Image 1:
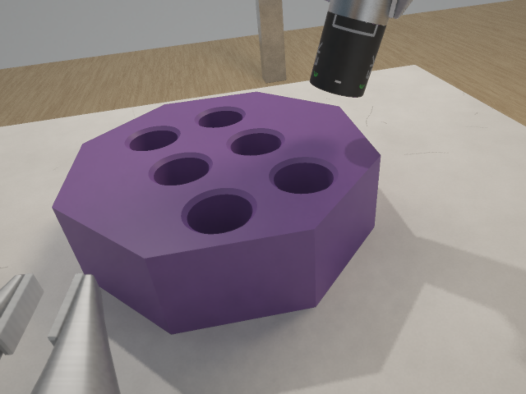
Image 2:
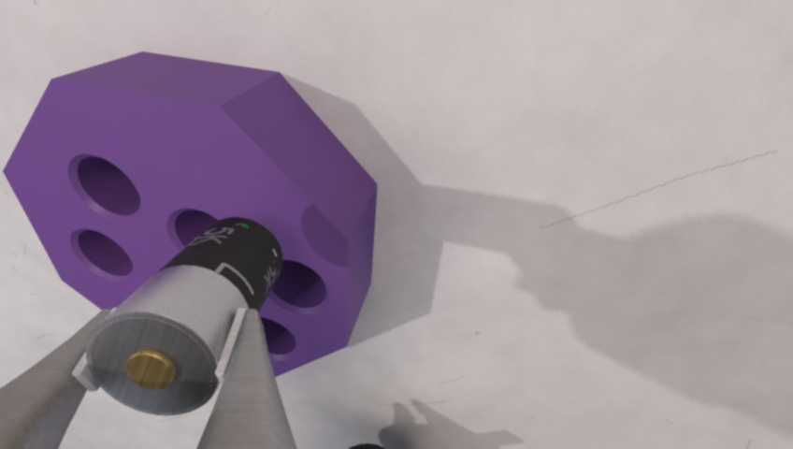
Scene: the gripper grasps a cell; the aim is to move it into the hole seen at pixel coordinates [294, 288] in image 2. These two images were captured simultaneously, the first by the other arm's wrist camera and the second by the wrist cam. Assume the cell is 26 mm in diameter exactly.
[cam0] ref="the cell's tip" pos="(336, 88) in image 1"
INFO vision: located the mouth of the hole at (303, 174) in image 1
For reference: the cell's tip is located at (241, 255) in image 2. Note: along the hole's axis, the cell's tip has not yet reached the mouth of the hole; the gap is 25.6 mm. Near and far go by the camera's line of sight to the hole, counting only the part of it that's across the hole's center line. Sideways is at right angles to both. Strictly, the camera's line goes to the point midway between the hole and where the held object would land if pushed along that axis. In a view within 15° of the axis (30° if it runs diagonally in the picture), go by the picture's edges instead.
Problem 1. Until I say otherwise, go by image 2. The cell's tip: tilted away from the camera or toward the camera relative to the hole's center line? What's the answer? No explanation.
Away
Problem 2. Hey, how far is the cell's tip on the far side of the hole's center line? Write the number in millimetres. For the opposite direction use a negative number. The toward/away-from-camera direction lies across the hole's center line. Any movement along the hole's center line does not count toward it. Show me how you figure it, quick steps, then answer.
Image 2: tip at (241, 255), hole at (294, 288)
Image 1: tip at (336, 88), hole at (303, 174)
Let g be the gap along the axis, d the offset away from image 2's camera, and s the offset to the right in image 2
s ≈ -21.7 mm
In image 2 it looks -0.9 mm out along the axis: 0.77 g + 0.64 d + 0.05 s = -0.9
In image 1 it looks 39.5 mm out along the axis: 0.85 g - 0.25 d - 0.47 s = 39.5
Solving: g = 25.5 mm, d = -30.4 mm
=> -30.4
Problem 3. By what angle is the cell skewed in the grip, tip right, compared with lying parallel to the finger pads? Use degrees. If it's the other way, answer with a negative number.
0
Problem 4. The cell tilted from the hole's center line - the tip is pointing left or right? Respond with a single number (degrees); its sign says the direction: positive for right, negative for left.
-3
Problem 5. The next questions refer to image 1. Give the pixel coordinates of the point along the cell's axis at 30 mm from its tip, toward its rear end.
(356, 20)
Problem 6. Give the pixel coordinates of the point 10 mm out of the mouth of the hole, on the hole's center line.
(302, 154)
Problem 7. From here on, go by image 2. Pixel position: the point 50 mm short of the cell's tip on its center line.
(152, 367)
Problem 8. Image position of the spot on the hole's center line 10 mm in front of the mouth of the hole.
(283, 305)
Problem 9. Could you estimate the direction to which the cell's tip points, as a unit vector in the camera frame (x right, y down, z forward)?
[0.00, -0.37, 0.93]
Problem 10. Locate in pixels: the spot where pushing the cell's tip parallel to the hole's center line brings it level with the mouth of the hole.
(277, 211)
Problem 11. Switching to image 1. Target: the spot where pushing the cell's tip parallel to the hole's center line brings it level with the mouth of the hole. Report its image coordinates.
(335, 137)
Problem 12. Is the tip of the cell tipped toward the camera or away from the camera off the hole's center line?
Toward
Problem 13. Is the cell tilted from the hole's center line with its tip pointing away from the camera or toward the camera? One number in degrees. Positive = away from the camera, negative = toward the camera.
-7
